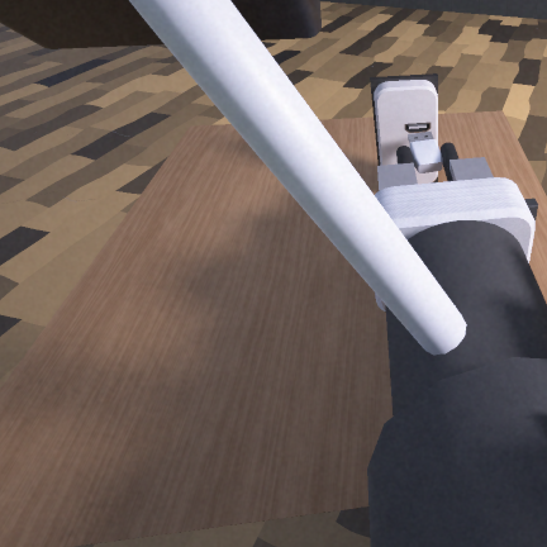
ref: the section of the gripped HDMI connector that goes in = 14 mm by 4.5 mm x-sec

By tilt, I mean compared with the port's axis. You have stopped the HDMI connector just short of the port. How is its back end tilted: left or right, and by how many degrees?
Right, 4°

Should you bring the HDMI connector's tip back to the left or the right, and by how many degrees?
The right, 4°

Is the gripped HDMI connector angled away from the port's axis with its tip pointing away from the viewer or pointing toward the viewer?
Toward

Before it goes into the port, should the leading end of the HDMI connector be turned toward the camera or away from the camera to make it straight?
away

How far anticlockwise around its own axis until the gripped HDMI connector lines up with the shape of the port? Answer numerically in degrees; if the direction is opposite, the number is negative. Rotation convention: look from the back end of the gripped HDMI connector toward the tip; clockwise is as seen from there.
0

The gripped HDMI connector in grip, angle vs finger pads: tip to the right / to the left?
Left
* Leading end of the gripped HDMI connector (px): (419, 135)
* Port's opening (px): (418, 127)
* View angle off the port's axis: 29°
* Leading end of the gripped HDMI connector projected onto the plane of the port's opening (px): (417, 127)
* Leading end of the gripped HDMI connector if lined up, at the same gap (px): (419, 135)
